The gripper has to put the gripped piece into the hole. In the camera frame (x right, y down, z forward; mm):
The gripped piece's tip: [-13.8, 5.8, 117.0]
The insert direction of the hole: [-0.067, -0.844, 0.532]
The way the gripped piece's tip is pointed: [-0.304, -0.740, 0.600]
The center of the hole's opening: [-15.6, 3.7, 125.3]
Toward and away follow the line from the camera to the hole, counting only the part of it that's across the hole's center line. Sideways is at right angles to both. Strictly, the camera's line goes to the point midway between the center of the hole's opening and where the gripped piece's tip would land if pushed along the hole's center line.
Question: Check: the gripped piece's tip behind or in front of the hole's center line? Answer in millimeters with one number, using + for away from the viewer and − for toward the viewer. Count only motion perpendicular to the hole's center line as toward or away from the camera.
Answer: -6
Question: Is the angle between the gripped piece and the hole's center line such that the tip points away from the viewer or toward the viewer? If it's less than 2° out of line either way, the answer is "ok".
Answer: away
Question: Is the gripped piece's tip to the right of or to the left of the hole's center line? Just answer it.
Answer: right
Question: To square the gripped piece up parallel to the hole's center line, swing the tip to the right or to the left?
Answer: right
